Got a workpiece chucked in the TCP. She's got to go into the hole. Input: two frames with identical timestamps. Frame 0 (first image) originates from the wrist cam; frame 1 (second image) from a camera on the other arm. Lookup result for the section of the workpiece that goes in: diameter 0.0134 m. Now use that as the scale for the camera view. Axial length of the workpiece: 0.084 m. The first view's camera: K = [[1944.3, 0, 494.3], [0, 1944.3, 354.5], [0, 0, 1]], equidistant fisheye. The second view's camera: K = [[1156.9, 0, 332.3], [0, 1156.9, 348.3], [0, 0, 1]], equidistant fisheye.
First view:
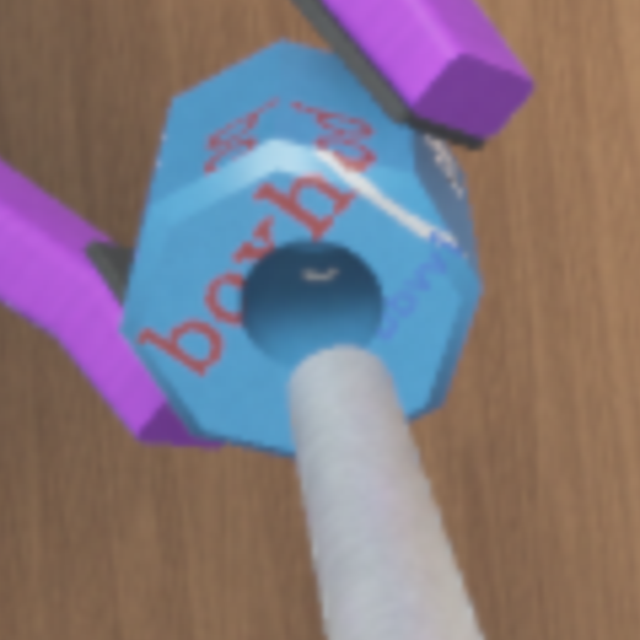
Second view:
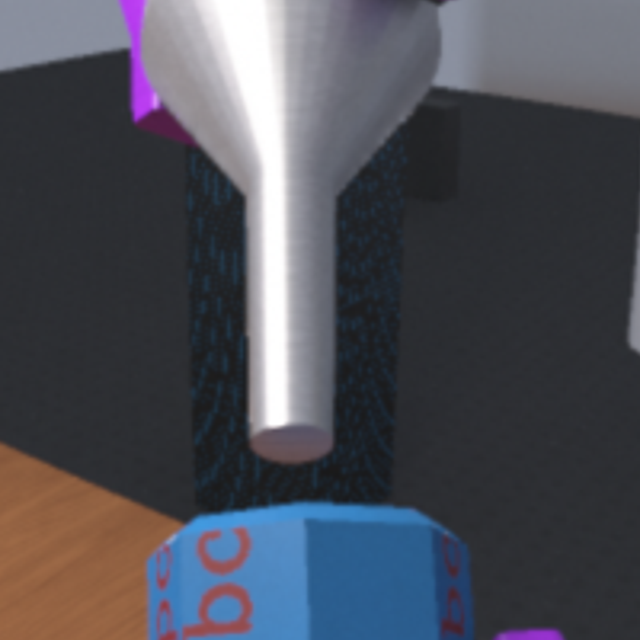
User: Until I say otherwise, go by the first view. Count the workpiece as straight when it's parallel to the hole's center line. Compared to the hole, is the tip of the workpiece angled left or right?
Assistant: Left.

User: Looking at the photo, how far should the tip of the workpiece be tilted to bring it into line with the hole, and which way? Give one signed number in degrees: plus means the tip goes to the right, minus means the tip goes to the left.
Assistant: 8°

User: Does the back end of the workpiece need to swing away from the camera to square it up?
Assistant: No

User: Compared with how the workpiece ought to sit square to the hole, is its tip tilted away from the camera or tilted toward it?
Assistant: Toward it

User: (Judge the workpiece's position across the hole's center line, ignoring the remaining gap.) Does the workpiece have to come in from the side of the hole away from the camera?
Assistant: Yes

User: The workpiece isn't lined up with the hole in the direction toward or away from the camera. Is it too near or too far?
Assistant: Too far
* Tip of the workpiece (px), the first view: (339, 390)
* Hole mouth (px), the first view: (311, 305)
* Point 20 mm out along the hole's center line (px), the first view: (309, 397)
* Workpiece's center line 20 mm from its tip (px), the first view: (372, 518)
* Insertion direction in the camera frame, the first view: [-0.08, -0.47, 0.88]
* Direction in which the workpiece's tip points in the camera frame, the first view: [-0.21, -0.58, 0.79]
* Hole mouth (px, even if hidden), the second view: (290, 537)
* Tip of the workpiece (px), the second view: (291, 443)
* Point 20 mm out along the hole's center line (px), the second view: (285, 385)
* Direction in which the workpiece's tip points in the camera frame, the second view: [0.02, 0.84, -0.54]
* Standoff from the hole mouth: 13.4 mm
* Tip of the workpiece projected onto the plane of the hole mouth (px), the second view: (295, 543)
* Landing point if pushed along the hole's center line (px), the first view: (338, 330)
